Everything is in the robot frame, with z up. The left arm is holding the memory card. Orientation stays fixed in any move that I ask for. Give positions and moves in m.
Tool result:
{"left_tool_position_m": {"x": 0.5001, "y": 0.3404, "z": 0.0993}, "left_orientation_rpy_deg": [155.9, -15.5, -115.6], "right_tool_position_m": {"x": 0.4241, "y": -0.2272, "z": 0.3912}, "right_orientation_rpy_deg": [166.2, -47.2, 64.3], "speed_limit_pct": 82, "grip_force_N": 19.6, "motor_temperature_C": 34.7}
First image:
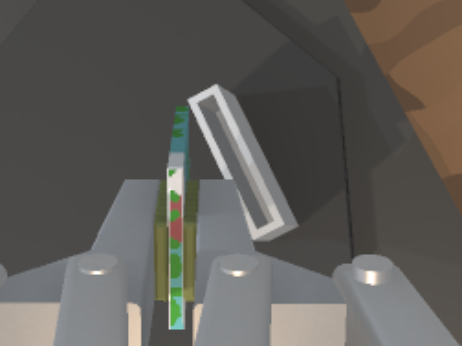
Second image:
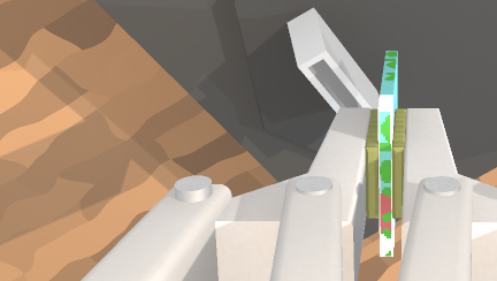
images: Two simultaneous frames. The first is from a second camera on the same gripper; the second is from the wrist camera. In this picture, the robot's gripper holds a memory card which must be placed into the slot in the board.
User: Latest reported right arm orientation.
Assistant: [166.2, -47.2, 64.3]

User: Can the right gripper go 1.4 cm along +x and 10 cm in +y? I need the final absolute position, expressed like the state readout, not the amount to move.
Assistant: {"x": 0.4381, "y": -0.1272, "z": 0.3912}
